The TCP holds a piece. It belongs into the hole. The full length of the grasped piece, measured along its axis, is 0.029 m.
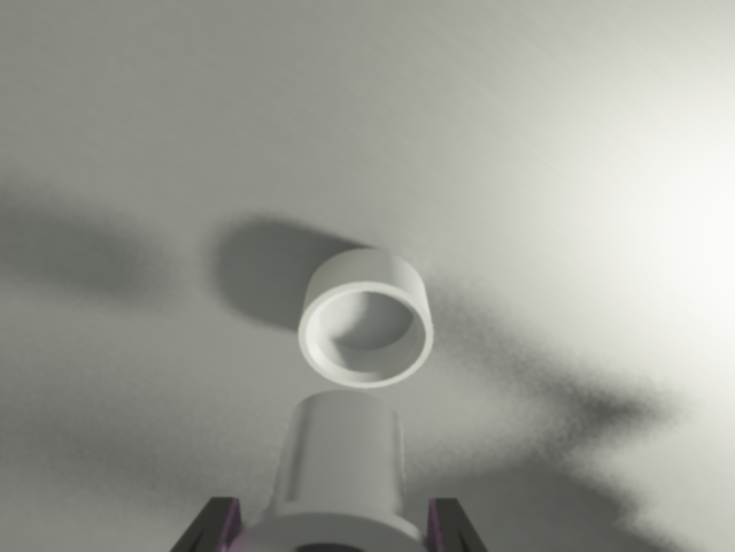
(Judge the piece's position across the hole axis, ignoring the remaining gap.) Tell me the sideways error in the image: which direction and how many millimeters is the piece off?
Left, 4.5 mm

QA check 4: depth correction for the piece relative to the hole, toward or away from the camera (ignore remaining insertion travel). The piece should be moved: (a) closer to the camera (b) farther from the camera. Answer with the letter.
a

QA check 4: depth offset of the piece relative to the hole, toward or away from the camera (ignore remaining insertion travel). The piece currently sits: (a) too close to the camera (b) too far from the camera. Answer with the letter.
b

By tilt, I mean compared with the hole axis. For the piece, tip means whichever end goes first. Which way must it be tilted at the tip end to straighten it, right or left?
left

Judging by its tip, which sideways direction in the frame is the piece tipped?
Right

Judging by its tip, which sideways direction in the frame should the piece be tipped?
Left
